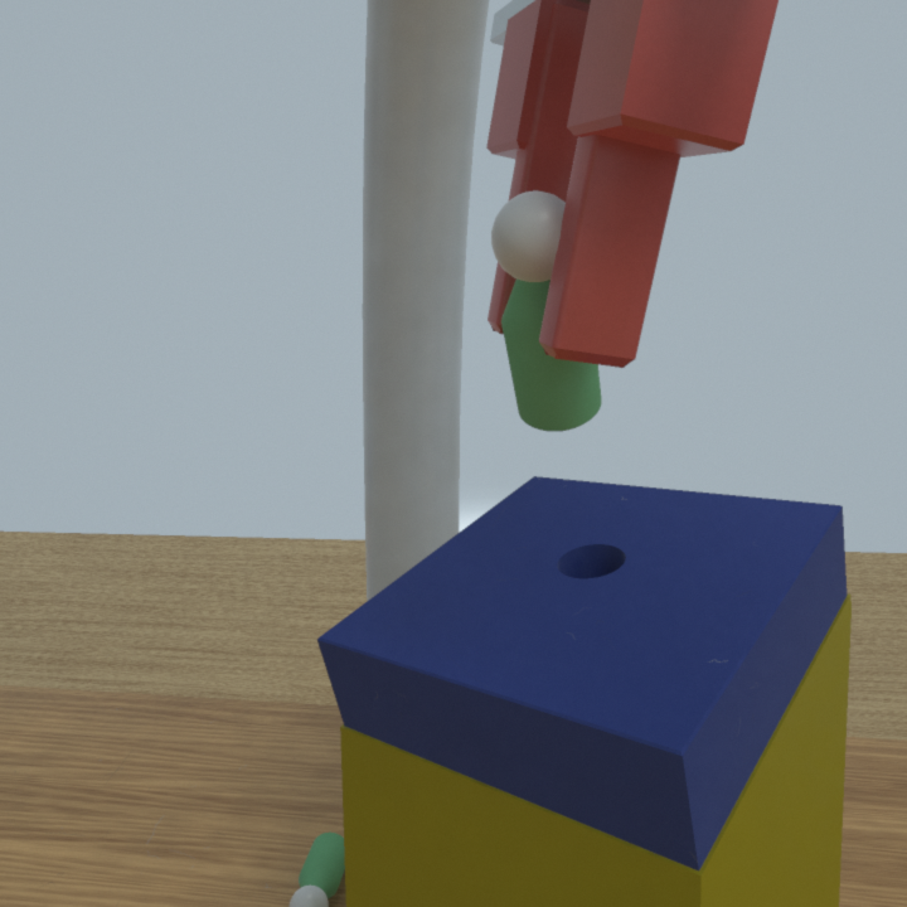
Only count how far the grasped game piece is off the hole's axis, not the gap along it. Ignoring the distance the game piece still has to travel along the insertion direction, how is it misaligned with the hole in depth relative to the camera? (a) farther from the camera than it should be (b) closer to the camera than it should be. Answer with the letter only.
b

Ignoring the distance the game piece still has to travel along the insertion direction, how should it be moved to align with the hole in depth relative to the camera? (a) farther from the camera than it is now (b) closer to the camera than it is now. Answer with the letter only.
a

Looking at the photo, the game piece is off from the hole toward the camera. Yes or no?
Yes

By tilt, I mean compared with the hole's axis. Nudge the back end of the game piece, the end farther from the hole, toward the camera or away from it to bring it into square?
Away from it

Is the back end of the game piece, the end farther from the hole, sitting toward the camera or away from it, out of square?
Toward the camera
